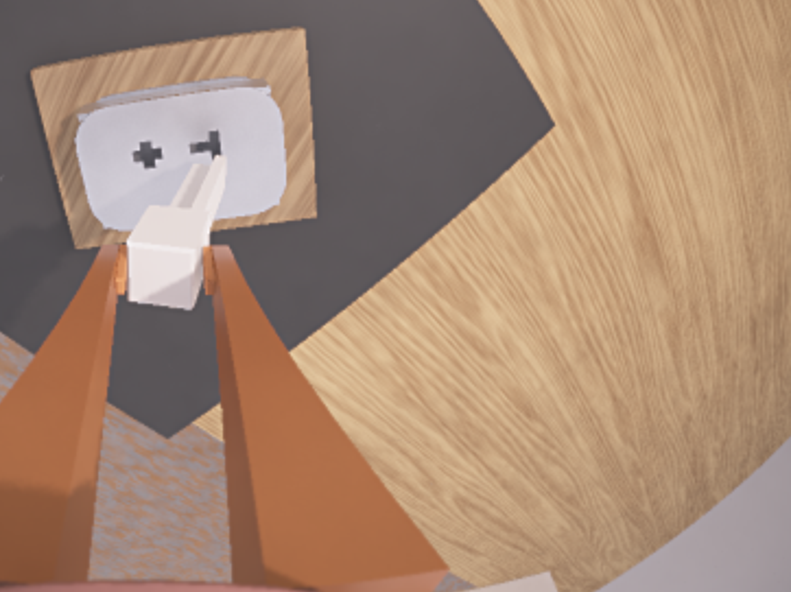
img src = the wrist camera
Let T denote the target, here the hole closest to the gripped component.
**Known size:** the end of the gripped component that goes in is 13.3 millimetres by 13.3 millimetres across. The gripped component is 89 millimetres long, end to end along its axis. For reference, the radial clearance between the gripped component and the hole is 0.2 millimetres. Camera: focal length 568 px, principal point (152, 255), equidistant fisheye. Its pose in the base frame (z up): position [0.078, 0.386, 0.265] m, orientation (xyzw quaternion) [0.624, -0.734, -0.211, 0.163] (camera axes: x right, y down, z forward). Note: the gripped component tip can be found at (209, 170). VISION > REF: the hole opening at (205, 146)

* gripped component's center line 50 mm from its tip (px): (186, 219)
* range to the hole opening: 25.0 cm
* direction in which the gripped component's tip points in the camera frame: [0.24, -0.45, 0.86]
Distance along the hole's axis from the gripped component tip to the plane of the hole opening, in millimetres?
Hard to tell from this far: about 4 to 30 mm. A closer look would settle it.
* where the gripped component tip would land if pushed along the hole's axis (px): (206, 152)
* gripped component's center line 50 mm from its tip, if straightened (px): (219, 228)
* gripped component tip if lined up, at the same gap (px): (208, 164)
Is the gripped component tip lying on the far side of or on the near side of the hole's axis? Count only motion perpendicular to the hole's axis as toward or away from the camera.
far side
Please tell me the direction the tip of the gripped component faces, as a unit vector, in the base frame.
[-0.09, -0.20, -0.98]
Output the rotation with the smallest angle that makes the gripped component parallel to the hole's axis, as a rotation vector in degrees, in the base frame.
[12, -5, 0]
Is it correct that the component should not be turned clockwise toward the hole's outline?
Yes
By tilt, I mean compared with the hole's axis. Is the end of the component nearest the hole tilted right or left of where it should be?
right
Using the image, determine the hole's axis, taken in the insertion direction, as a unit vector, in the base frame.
[0.00, 0.00, -1.00]
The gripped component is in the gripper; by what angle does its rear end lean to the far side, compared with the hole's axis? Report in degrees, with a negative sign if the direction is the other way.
-5.5
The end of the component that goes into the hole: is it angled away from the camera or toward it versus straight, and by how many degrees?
Away from the camera, 5.5°
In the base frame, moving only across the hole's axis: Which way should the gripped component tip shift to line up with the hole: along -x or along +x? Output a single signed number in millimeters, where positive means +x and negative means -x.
+3
